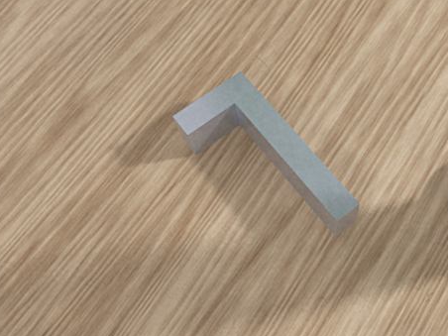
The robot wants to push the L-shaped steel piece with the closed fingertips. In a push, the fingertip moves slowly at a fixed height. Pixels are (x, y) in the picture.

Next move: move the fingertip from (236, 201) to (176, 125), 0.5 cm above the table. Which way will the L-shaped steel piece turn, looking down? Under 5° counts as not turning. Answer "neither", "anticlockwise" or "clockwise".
clockwise
